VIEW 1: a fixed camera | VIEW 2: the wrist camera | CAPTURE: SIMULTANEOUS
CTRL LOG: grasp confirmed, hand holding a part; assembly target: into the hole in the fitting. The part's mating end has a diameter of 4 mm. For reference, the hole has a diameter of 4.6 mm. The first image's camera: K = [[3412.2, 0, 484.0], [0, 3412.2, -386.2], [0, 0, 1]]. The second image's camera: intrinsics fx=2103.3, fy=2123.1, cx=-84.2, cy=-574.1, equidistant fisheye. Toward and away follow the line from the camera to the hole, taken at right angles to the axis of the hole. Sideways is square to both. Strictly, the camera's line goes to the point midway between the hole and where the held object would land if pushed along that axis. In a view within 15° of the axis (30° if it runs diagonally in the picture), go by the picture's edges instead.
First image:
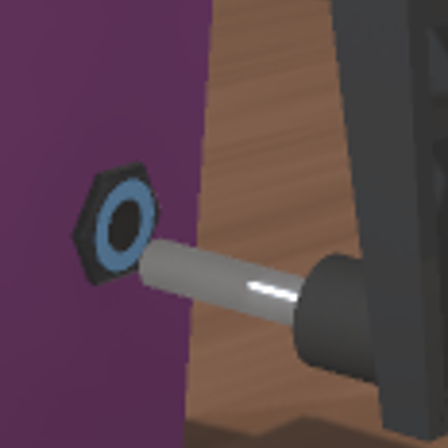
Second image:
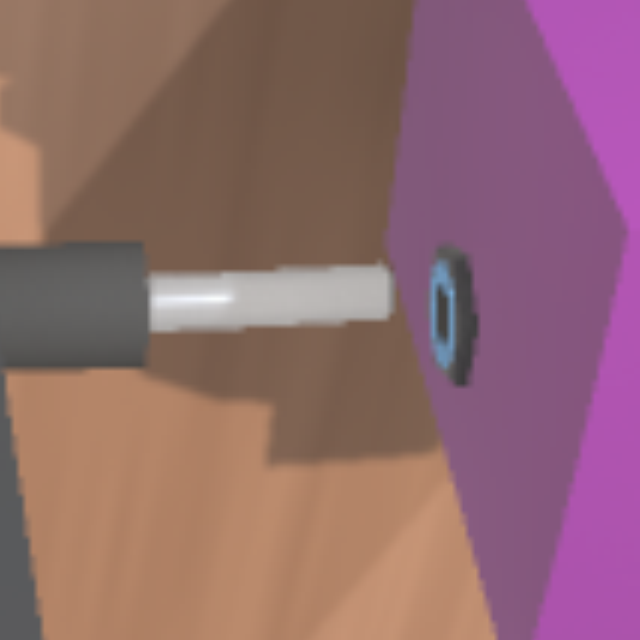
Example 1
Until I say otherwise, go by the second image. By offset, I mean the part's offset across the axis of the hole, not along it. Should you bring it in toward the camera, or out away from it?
In toward the camera
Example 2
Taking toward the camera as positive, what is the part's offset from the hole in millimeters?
-0.9 mm
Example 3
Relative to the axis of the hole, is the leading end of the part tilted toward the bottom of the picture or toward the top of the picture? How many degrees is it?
0°
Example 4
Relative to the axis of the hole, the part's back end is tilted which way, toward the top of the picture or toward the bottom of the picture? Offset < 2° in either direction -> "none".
none
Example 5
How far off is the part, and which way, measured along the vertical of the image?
2.0 mm toward the top
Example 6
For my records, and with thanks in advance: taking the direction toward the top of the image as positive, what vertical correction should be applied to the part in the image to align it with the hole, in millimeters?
-2.0 mm
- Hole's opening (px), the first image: [124, 225]
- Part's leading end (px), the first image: [148, 260]
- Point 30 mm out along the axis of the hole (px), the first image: [422, 306]
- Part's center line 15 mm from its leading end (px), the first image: [295, 301]
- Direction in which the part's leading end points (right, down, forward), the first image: [-0.84, -0.12, 0.53]
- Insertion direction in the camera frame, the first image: [-0.84, -0.12, 0.53]
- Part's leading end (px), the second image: [391, 290]
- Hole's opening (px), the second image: [442, 315]
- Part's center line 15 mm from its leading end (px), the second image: [184, 302]
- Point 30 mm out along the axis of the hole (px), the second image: [22, 336]
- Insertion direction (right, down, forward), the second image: [1.00, -0.01, -0.01]
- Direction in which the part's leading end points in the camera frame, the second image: [1.00, -0.01, -0.01]
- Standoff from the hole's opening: 3.5 mm
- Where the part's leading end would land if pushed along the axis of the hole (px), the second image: [438, 287]
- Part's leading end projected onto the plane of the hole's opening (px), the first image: [116, 251]
